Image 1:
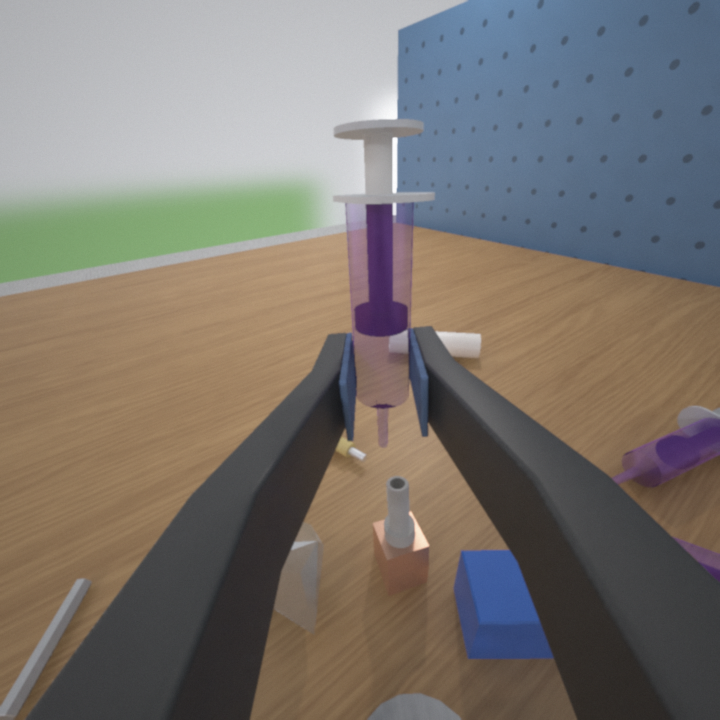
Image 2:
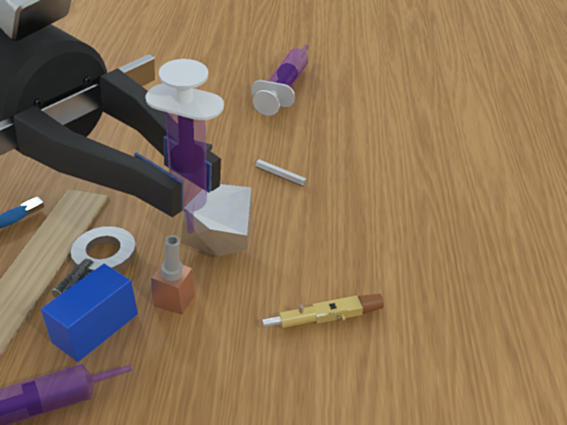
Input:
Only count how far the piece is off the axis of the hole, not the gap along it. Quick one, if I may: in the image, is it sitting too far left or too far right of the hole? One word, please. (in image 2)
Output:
right
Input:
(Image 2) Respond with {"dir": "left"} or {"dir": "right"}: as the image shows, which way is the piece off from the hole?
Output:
{"dir": "right"}
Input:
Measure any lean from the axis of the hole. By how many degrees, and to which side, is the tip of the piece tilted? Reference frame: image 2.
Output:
3° to the right
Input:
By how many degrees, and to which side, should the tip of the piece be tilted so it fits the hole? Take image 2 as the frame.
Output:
3° to the left
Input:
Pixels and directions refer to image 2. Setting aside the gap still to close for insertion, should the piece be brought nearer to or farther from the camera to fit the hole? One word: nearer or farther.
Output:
farther
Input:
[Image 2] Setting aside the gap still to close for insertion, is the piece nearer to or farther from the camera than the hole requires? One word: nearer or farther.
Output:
nearer
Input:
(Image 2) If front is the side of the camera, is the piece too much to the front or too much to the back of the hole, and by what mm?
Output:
Too much to the front, 3.3 mm.
